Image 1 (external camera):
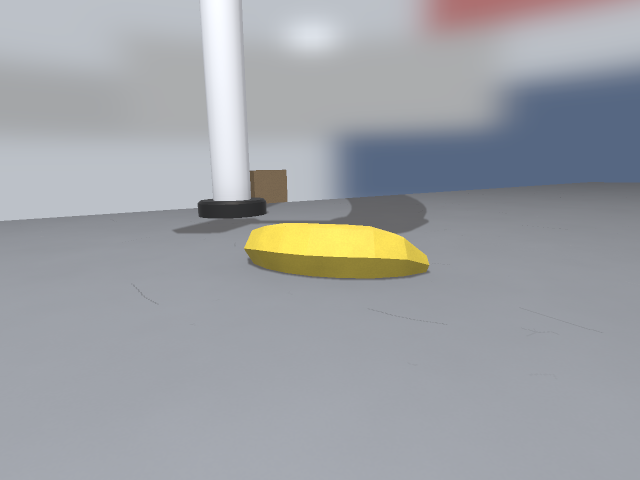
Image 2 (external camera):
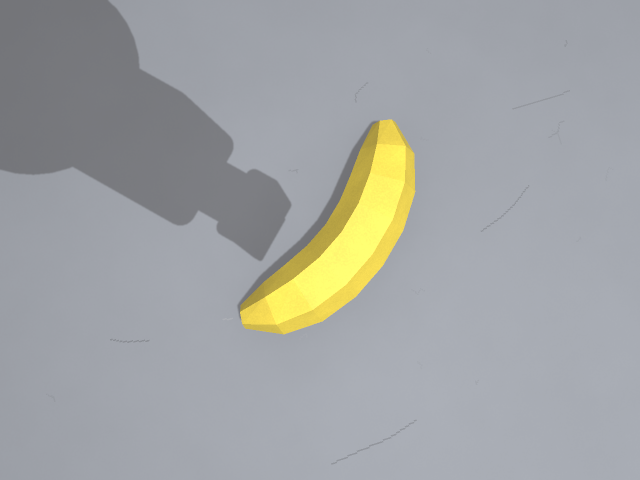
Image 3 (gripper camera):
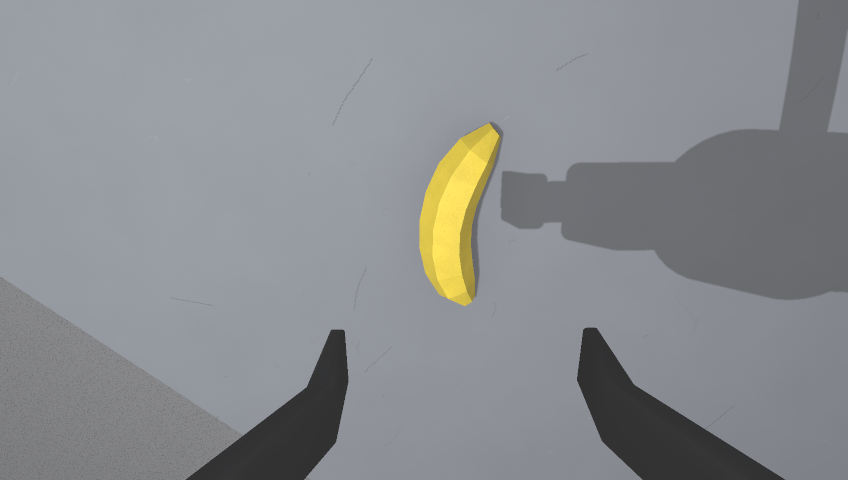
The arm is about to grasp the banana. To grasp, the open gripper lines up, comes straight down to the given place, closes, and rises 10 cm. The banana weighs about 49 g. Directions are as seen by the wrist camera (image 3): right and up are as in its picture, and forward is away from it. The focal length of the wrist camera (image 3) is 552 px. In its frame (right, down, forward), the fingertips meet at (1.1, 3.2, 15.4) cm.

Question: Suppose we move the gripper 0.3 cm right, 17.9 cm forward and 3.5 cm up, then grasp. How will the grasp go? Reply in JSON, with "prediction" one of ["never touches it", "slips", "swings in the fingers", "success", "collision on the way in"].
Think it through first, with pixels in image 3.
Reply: Open fingertips: (392, 235) and (500, 235)
Their height above the table: 0.4 cm
Way in: clear.
The fingers overlap it by 2.3 cm from their tips.
Width at the pads: 3.0 cm
Once gripped, the pads press on it head-on.
Weight: about 49 g
Center of mass: (453, 222), 1.4 cm horizontally from the middle of where it's gripped
The pads can hold that.
Answer: {"prediction": "success"}

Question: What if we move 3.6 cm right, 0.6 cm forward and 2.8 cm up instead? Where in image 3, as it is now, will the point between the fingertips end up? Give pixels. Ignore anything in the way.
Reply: (586, 254)

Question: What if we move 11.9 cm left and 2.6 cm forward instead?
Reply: (90, 339)
